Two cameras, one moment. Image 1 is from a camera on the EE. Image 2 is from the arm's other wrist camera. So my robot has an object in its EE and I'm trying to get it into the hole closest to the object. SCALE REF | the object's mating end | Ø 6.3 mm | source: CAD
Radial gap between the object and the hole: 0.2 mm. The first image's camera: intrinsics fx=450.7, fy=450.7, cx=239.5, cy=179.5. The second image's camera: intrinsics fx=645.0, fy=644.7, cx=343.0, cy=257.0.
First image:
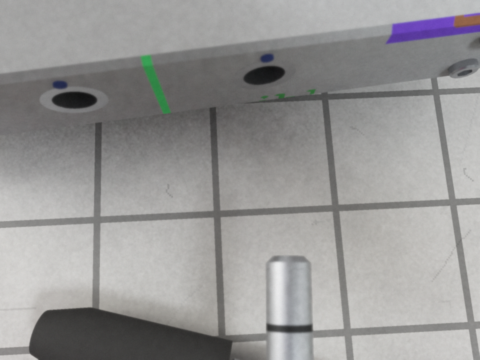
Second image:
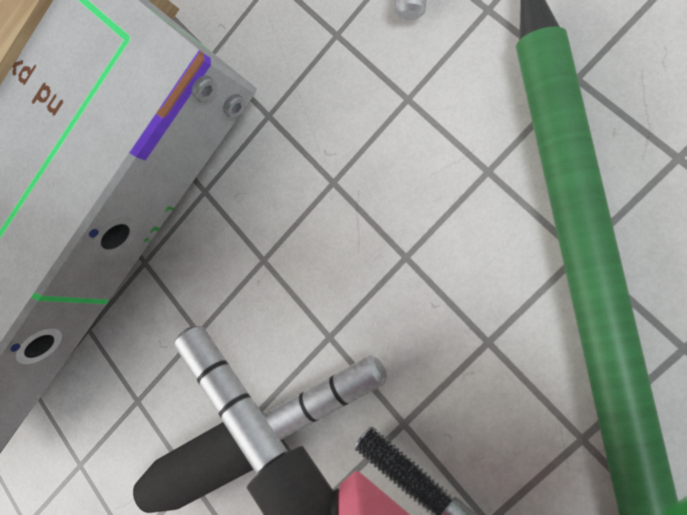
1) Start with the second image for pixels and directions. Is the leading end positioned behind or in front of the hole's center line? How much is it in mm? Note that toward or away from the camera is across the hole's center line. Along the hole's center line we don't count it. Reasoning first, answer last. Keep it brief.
The second image: leading end at [187, 333], hole at [115, 236]
The first image: leading end at [288, 256], hole at [264, 75]
Let g be the gap along the axis, d the offset away from the second image's camera, and s the offset to the right in the second image
s ≈ -2.4 mm
In the second image it looks 22.0 mm out along the axis: 0.8 g + 0.6 d + 0.01 s = 22.0
In the first image it looks -0.9 mm across the axis (right is positive): -0.55 d + 0.83 s = -0.9
Solving: g = 29.0 mm, d = -2.0 mm
Final answer: In front, 2.0 mm
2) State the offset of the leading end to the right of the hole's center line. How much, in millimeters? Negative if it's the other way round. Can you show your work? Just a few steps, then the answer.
Leading end at [187, 333], hole at [115, 236]
Gap along the axis ≈ 28.9 mm
Pushed straight in, it lands at [101, 239]
Its miss has a component of 12.2 px to the left
Scale that way ≈ 4.99 px/mm
Offset = 12.2 / 4.99 = 2.4 mm
Final answer: -2.4
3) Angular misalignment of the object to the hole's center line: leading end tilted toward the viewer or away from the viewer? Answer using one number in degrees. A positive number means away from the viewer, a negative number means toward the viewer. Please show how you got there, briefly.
If it were straight, the object would be seen about 64° from end-on
It's seen about 67° from end-on
Its rear end leans 67 - 64 = 3° away from the viewer, so its leading end points toward the viewer
Final answer: -3
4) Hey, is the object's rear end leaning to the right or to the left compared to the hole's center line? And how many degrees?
Left, 8°
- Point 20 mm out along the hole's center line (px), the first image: [284, 196]
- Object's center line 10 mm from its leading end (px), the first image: [289, 330]
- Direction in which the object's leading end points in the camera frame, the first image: [0.01, -0.98, 0.22]
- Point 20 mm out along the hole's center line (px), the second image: [172, 298]
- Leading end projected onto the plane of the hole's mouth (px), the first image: [257, 68]
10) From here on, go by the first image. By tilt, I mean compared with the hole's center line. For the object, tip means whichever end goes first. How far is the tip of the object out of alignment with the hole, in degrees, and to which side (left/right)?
9 degrees, right
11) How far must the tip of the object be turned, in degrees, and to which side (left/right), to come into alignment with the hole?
9 degrees, left
